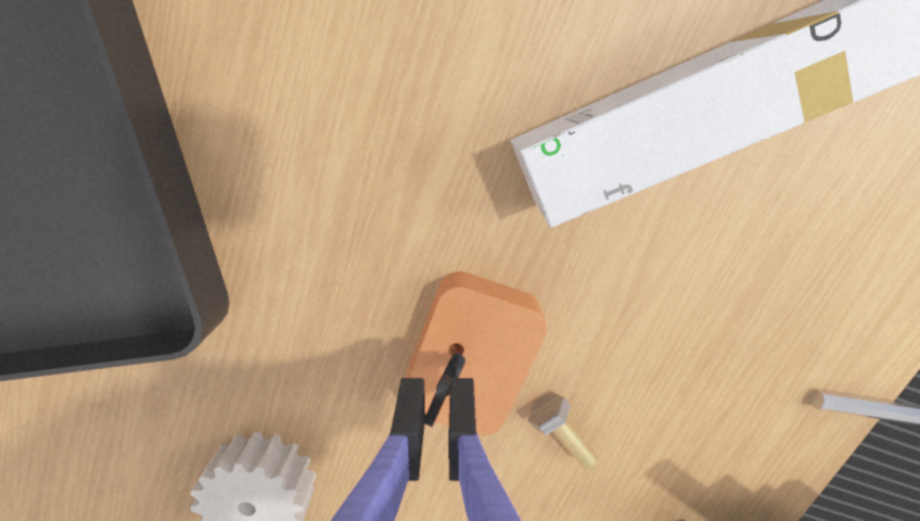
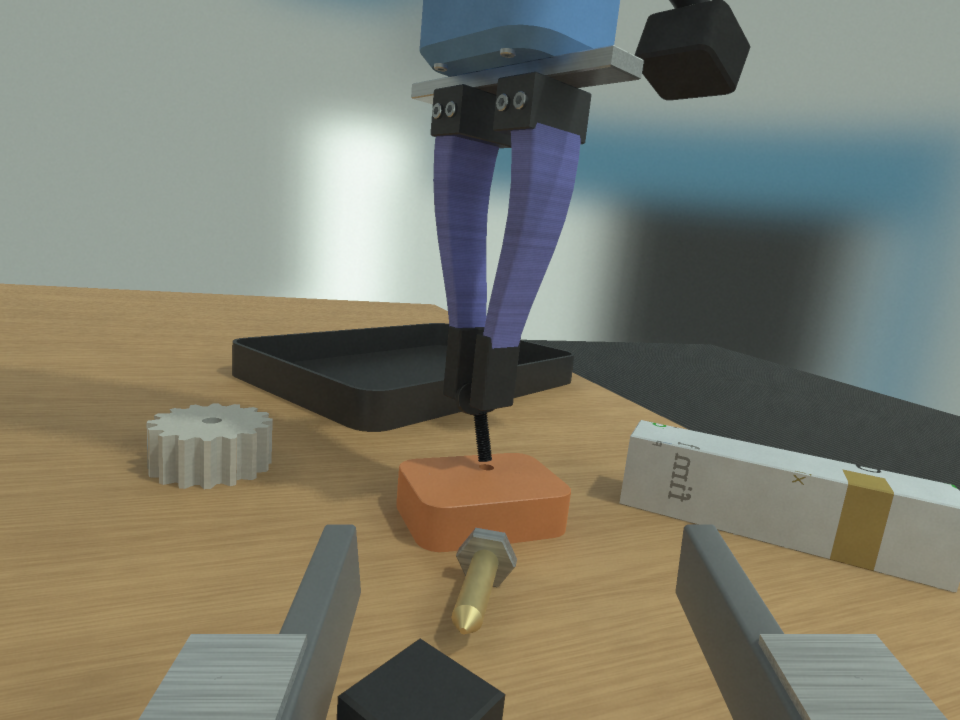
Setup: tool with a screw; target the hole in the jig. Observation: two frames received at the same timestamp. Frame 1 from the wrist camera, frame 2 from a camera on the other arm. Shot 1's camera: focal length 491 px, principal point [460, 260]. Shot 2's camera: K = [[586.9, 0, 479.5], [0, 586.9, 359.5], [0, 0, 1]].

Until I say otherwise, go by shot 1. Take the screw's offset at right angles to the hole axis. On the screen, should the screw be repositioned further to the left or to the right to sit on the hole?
It should be repositioned further to the left.

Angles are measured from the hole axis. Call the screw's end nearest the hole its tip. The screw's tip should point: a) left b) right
a

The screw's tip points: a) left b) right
b

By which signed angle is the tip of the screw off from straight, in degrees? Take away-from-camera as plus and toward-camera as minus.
-2.2°

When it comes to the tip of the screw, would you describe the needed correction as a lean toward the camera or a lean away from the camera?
Away

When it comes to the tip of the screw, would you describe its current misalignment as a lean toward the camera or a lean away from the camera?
Toward

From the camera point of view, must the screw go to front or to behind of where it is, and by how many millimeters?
To front, 2.0 mm

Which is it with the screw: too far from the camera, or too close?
Too far from the camera, 2.0 mm.

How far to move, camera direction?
2.0 mm toward the camera.
